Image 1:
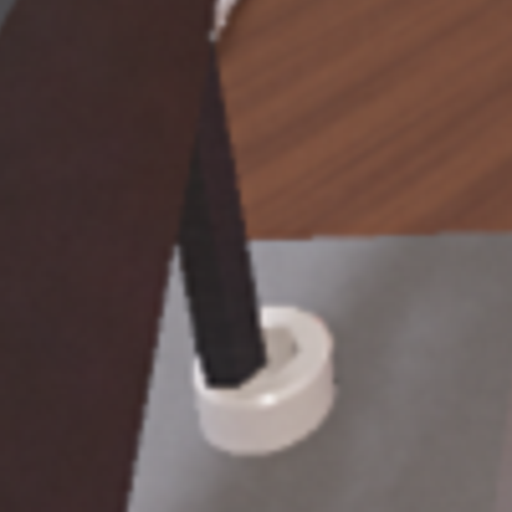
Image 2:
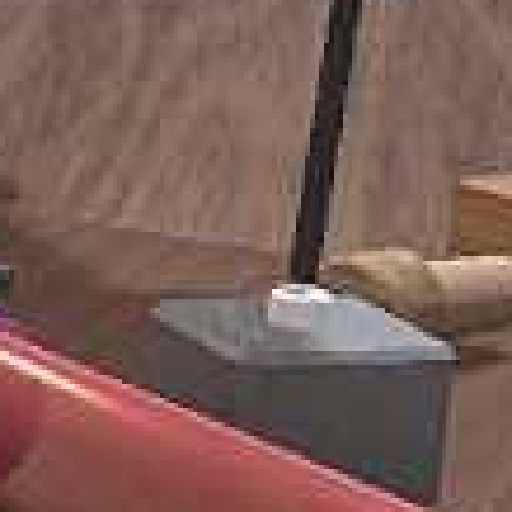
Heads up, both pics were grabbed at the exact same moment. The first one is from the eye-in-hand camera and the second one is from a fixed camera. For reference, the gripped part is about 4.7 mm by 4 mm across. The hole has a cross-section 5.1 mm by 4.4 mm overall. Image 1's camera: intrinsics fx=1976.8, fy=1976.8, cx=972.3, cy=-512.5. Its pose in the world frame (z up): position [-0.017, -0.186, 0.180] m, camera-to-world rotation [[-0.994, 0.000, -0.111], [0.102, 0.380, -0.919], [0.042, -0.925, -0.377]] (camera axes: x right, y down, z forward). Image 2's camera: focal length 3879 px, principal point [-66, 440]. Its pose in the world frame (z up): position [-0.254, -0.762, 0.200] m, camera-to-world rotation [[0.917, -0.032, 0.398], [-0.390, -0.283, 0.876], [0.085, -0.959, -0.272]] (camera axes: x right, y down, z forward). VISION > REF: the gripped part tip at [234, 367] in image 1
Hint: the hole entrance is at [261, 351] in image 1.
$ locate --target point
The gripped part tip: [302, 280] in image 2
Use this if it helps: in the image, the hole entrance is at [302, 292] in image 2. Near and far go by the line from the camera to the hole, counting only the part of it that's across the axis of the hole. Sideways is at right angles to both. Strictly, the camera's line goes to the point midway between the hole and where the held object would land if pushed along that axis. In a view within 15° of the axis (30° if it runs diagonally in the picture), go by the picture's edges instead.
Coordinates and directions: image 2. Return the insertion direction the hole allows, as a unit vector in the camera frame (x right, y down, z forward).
[-0.09, 0.96, 0.27]

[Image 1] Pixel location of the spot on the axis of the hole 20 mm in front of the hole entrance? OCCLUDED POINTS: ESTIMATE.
[232, 111]

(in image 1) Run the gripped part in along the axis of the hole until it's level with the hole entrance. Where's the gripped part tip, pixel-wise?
[235, 380]

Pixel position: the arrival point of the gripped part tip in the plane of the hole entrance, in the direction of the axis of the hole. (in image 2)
[301, 288]

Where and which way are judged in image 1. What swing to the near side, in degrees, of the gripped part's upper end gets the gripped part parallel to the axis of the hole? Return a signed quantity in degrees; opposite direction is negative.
2

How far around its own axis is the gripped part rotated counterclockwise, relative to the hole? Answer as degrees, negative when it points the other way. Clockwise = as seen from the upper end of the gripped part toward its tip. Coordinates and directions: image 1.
-6

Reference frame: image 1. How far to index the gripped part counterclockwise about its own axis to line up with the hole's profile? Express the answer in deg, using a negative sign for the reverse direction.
6

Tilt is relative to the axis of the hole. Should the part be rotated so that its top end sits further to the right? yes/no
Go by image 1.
yes

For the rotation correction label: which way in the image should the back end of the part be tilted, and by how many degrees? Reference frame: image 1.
Right, 2°

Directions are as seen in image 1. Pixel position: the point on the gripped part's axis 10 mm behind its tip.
[212, 247]

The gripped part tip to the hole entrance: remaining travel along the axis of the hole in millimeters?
1.1 mm

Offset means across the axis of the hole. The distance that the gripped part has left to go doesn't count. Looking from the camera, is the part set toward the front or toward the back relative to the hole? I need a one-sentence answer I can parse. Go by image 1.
It is set toward the front.

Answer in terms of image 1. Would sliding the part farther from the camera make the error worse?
No

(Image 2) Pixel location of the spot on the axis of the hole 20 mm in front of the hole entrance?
[318, 154]

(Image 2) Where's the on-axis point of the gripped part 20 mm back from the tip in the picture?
[324, 143]
